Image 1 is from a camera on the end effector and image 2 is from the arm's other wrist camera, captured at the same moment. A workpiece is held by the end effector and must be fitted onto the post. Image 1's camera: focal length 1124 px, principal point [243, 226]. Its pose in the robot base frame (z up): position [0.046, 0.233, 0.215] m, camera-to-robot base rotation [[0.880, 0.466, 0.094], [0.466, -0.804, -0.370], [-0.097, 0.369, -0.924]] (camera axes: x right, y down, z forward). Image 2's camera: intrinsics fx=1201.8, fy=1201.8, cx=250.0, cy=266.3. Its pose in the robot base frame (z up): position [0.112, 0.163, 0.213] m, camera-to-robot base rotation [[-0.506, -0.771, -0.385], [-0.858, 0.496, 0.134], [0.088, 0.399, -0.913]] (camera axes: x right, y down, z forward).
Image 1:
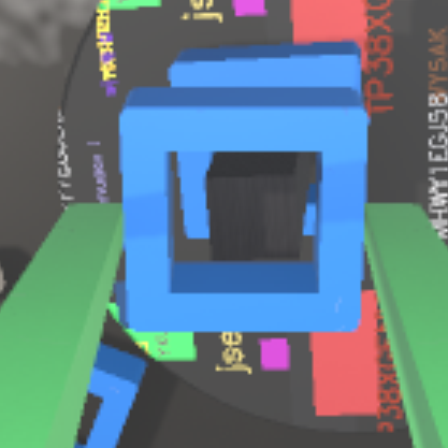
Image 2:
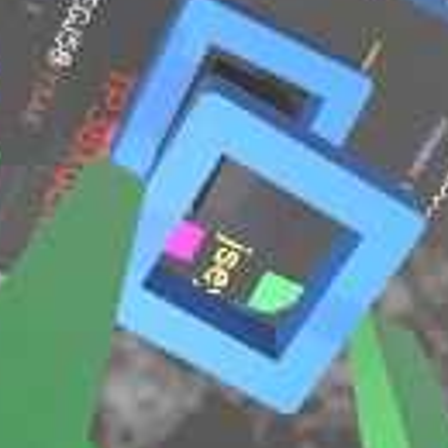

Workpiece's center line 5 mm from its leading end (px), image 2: [251, 246]
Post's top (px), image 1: [252, 219]
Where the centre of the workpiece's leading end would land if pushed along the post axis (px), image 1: [245, 192]
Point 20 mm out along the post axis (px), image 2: [276, 263]
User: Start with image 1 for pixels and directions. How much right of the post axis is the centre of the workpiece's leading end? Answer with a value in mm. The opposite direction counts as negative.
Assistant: -2
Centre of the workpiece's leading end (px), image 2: [251, 232]
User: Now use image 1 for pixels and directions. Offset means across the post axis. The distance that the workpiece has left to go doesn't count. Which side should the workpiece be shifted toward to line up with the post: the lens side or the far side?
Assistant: the far side
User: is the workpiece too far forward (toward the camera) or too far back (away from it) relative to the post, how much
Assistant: too far forward, 3 mm
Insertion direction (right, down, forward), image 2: [-0.09, -0.40, 0.91]
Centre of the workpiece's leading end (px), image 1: [243, 197]
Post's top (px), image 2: [258, 199]
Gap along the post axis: 2 mm
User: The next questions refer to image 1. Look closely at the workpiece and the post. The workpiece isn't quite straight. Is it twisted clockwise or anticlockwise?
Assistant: clockwise
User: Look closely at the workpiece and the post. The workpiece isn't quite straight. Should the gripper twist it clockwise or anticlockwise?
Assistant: anticlockwise
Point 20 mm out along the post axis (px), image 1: [237, 280]
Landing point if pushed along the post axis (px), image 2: [249, 227]
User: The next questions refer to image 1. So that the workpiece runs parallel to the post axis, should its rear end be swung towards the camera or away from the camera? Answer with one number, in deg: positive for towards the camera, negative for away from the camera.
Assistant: -1.9
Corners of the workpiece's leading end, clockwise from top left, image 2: [208, 68], [418, 194], [289, 381], [87, 270]
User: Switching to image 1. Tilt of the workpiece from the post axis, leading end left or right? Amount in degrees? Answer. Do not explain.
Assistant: Left, 5.3 degrees
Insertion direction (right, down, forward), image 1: [0.10, -0.37, 0.92]
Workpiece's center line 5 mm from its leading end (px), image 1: [243, 210]
